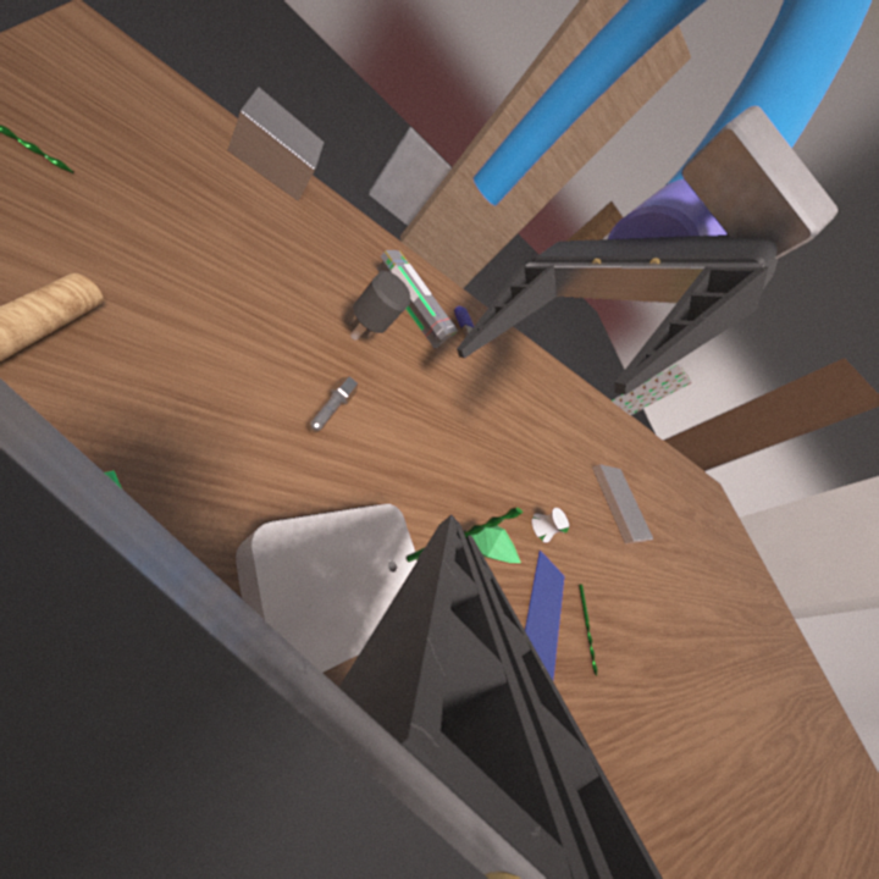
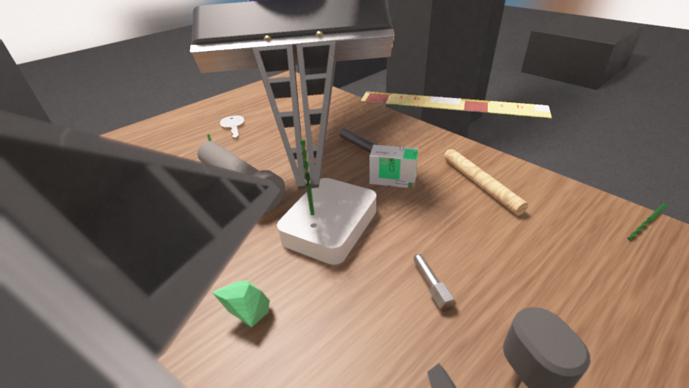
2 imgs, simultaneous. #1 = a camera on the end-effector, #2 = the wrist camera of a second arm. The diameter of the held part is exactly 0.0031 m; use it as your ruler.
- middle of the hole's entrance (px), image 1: (392, 566)
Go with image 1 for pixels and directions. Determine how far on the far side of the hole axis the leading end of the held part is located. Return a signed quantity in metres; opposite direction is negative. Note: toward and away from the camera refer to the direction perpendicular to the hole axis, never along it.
0.0002
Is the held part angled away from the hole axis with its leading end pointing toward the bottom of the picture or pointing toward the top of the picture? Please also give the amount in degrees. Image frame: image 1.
0.0 degrees
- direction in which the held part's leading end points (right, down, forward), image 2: [0.05, 0.78, 0.62]
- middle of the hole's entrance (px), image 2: (313, 225)
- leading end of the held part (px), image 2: (312, 214)
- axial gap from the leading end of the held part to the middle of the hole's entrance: 0.0099 m
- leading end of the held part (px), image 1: (408, 558)
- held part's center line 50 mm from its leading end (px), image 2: (303, 146)
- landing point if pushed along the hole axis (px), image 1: (393, 565)
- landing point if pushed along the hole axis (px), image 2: (313, 225)
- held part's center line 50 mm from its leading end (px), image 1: (510, 514)
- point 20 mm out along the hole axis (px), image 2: (310, 201)
